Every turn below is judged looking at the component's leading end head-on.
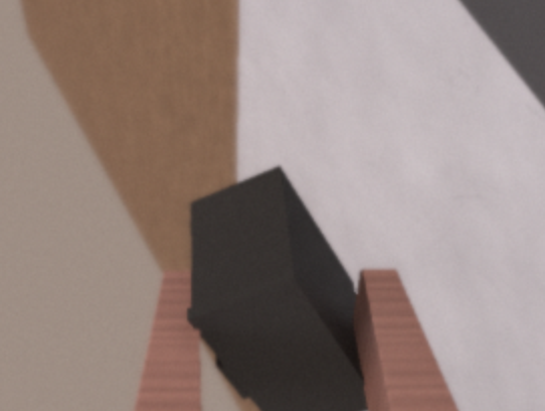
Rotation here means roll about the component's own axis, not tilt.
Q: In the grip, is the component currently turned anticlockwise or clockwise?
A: clockwise
